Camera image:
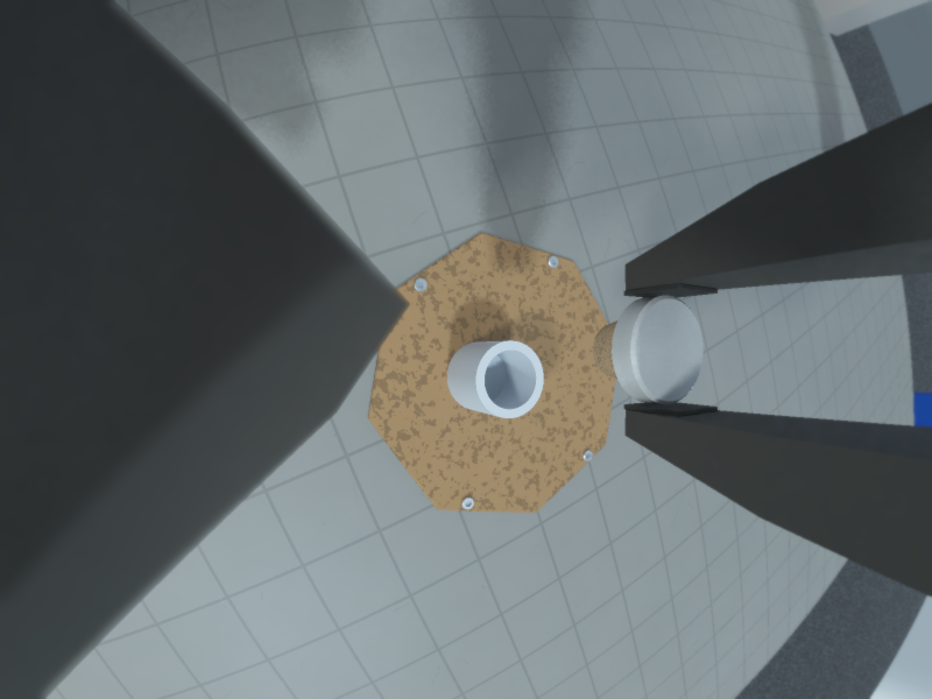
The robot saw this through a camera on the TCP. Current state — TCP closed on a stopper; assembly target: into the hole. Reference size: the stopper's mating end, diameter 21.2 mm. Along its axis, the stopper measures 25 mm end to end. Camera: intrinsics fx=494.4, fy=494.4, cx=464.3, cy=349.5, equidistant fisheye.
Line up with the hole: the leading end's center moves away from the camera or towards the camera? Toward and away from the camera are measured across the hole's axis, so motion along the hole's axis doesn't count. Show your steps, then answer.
Leading end at [613, 349], hole at [511, 379]
Gap along the axis ≈ 43.3 mm
Pushed straight in, it lands at [538, 349]
Its miss has a component of 25.8 px away from the camera
Scale that way ≈ 2.28 px/mm
Offset = 25.8 / 2.28 = 11.3 mm
So: Towards
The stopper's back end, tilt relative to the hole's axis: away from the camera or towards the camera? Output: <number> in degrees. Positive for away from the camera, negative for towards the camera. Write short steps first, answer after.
If it were straight, the stopper would be seen about 41° from end-on
It's seen about 41° from end-on
Its back end leans 41 - 41 = 0°
So: 0
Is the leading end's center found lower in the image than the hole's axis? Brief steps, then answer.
Leading end at [613, 349], hole at [511, 379]
Gap along the axis ≈ 43.3 mm
Pushed straight in, it lands at [538, 349]
Its miss has a component of 31.1 px up in the image
Scale that way ≈ 2.67 px/mm
Offset = 31.1 / 2.67 = 11.6 mm
So: No
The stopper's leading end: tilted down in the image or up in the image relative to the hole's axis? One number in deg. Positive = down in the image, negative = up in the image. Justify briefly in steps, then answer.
Leading end at [613, 349]
20 mm back along its center line: [659, 349]
If it were straight, that would be at [659, 349]
The difference has a component of 0.0 px up in the image
At about 3.63 px/mm, that's 0.0 / 3.63 = 0.0 mm
Its back end leans asin(0.0 / 20) = 0° that way
So: 0
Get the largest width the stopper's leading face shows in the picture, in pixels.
52
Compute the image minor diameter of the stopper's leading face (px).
39
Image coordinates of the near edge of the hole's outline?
[484, 378]
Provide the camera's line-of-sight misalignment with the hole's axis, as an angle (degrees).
29
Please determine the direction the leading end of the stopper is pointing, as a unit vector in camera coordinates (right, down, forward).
[-0.41, 0.00, 0.91]
